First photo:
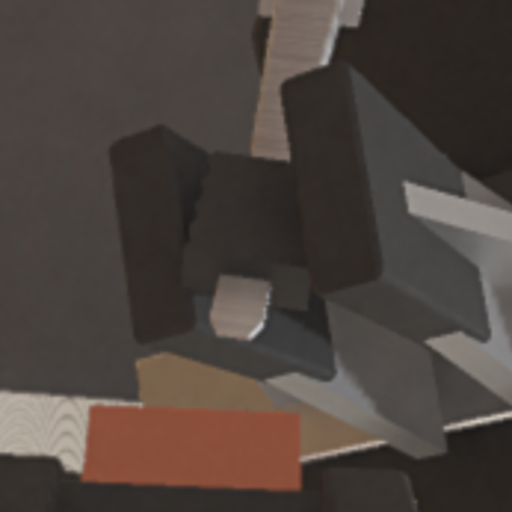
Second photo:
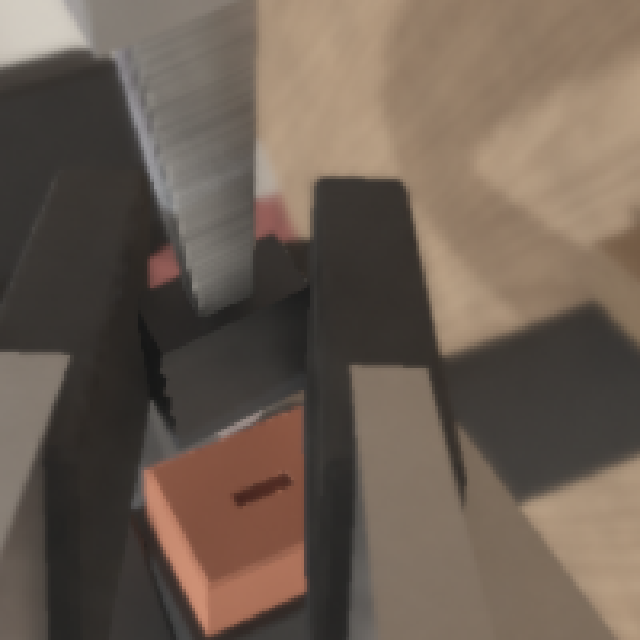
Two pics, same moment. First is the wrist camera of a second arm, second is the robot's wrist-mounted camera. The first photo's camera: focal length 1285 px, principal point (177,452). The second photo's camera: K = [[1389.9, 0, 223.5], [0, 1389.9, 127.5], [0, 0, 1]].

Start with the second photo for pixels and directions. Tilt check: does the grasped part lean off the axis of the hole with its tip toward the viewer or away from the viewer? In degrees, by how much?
10° away

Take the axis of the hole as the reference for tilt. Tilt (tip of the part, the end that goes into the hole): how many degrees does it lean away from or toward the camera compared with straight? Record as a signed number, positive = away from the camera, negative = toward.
10°

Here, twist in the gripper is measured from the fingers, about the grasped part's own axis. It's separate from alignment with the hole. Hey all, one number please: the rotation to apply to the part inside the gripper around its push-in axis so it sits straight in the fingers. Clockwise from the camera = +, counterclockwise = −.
29°

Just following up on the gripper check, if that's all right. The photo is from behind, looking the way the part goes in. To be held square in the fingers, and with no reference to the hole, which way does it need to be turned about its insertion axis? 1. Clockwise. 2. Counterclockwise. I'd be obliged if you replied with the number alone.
1

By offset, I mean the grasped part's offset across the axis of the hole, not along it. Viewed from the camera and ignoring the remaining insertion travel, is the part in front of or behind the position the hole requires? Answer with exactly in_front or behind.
in_front

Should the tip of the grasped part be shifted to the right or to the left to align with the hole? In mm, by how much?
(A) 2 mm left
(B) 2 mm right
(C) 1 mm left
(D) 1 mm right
B

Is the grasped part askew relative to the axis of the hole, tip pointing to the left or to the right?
Right

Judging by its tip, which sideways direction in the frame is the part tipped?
Right

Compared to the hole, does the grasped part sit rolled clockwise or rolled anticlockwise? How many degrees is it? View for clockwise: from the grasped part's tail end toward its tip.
0°
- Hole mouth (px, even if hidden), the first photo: (195,446)
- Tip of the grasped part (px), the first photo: (233,335)
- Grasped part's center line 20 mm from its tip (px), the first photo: (268,181)
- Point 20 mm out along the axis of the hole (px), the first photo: (207,250)
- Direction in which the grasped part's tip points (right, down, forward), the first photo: [-0.19, 0.78, -0.59]
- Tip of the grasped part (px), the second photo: (238,425)
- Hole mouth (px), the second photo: (262,488)
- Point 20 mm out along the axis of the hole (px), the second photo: (267,338)
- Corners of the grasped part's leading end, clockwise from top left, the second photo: (220,431), (253,415), (256,420), (223,436)
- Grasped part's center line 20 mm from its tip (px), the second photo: (220,294)
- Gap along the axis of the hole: 11 mm
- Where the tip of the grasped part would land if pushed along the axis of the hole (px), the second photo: (238,507)
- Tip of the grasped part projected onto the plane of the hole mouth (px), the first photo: (227,451)

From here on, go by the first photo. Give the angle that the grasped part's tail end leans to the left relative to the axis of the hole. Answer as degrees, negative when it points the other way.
-8

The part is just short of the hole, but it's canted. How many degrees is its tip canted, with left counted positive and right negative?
+8°

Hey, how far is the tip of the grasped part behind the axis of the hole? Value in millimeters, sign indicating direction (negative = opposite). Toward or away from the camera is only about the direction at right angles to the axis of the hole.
+1
